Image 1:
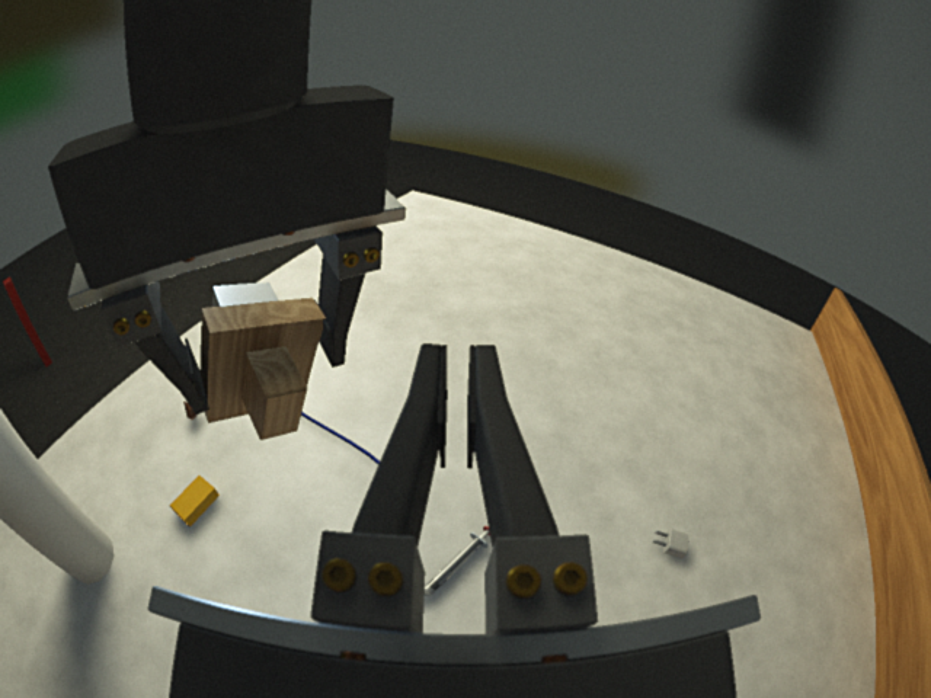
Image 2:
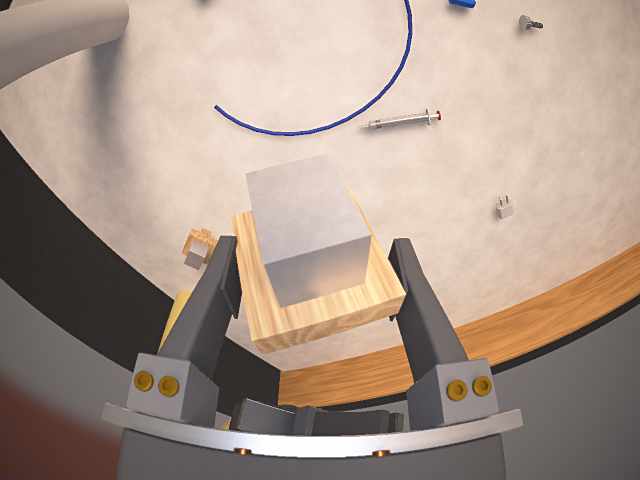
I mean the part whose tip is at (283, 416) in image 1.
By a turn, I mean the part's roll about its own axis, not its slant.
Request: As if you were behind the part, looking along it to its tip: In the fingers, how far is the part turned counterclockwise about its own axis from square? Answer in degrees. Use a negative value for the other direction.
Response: 17
